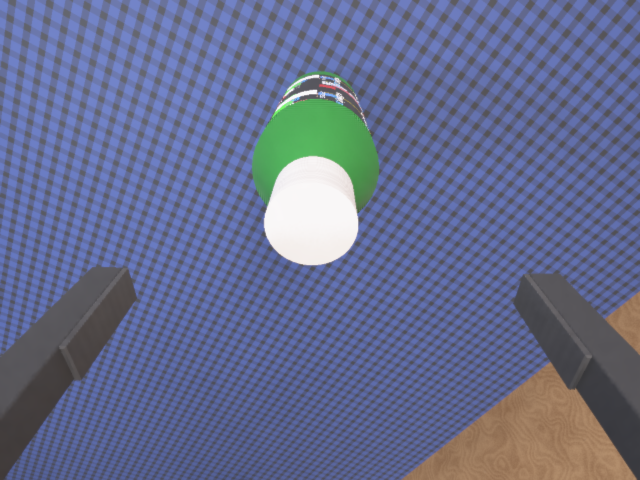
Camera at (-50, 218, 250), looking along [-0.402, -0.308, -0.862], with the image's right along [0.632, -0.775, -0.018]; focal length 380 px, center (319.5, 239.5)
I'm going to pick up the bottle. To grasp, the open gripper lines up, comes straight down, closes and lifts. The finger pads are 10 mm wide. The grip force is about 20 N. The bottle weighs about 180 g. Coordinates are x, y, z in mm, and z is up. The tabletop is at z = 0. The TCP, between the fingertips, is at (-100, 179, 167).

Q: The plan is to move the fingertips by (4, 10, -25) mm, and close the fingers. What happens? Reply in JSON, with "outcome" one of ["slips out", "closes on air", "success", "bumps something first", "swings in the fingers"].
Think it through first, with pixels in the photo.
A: Open fingertips: (144, 212) and (475, 217)
Their height above the table: 143 mm
Way in: clear.
The fingers overlap it by 8 mm from their tips.
Width at the pads: 27 mm
Once gripped, the pads press on it head-on.
Weight: about 180 g
Center of mass: (317, 142), 1 mm horizontally from the middle of where it's gripped
The pads can hold that.
Answer: {"outcome": "success"}

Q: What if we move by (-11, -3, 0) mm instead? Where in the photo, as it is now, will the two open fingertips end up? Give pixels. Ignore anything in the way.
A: (126, 313) and (490, 318)

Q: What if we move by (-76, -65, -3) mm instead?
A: (202, 471) and (455, 476)
